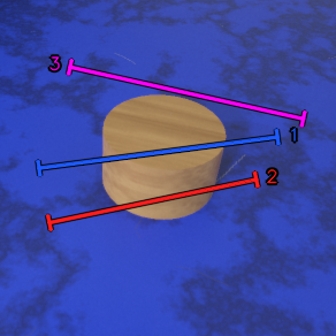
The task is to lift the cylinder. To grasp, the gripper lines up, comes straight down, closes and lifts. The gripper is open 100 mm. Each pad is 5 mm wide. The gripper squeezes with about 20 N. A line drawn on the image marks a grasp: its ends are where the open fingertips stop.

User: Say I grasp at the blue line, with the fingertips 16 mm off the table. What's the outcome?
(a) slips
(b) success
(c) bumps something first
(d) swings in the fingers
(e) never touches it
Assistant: b
